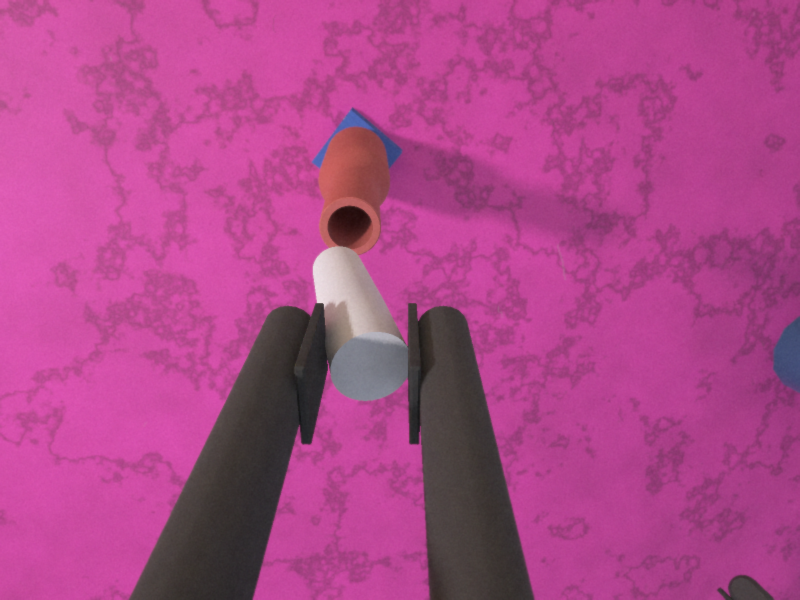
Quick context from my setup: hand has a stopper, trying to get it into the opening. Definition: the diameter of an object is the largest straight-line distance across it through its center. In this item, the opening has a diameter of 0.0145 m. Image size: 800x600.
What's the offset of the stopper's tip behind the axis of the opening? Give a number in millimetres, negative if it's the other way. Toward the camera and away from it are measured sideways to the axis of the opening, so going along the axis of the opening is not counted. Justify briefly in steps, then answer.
Tip at (337, 269), opening at (350, 227)
Gap along the axis ≈ 45.5 mm
Pushed straight in, it lands at (344, 214)
Its miss has a component of 12.7 px toward the viewer
Scale that way ≈ 3.03 px/mm
Offset = 12.7 / 3.03 = 4.2 mm
=> -4.2
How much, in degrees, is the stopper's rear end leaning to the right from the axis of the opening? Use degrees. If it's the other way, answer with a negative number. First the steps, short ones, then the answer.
Tip at (337, 269)
30 mm back along its center line: (360, 333)
If it were straight, that would be at (330, 329)
The difference has a component of 30.3 px to the right
At about 5.2 px/mm, that's 30.3 / 5.2 = 5.8 mm
Its rear end leans asin(5.8 / 30) = 11° that way, so its tip points to the left
=> +11
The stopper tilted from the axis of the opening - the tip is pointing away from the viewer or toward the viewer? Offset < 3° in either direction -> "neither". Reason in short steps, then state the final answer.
Tip at (337, 269)
30 mm back along its center line: (360, 333)
If it were straight, that would be at (330, 329)
The difference has a component of 2.8 px away from the viewer
At about 4.54 px/mm, that's 2.8 / 4.54 = 0.6 mm
Its rear end leans asin(0.6 / 30) = 1° that way, so its tip points toward the viewer
=> neither
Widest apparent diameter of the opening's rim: 46 px
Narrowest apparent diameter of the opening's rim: 43 px
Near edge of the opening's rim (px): (352, 205)
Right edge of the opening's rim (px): (372, 230)
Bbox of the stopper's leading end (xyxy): [312, 246, 362, 291]
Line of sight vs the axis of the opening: 18°
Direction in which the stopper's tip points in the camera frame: [-0.24, -0.46, 0.85]
